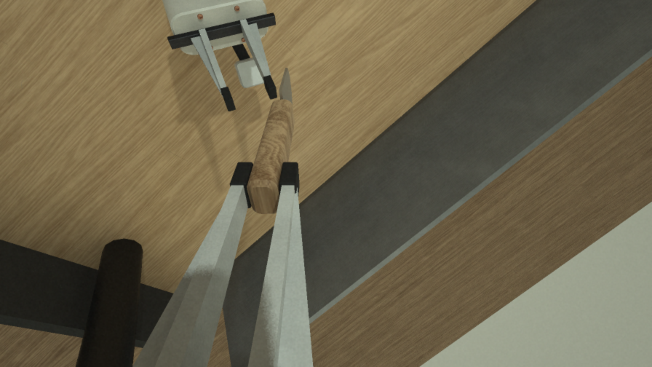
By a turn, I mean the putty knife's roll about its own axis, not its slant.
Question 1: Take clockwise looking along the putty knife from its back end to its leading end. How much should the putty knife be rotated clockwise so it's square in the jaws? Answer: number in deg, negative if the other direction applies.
+3
